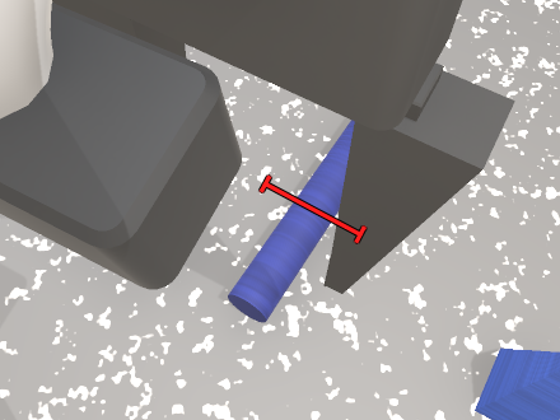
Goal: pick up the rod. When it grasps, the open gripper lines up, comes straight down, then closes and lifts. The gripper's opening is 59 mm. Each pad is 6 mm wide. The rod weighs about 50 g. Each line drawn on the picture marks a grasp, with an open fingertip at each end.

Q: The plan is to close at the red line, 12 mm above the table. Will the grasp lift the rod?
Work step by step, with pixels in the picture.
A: Open fingertips: (265, 183) and (360, 234)
Way in: clear.
The fingers overlap it by 11 mm from their tips.
Width at the pads: 22 mm
Once gripped, the pads press on it about 5° from head-on.
Weight: about 50 g
Center of mass: (315, 207), 2 mm horizontally from the middle of where it's gripped
The pads can hold that.
Answer: Yes
